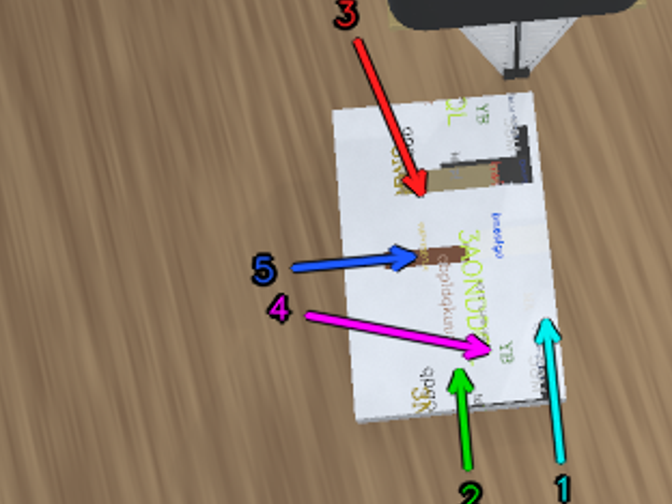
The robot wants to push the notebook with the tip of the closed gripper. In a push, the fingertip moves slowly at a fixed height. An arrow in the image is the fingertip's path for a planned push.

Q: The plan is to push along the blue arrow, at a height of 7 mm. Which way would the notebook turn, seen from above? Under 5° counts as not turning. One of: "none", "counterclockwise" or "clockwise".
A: none
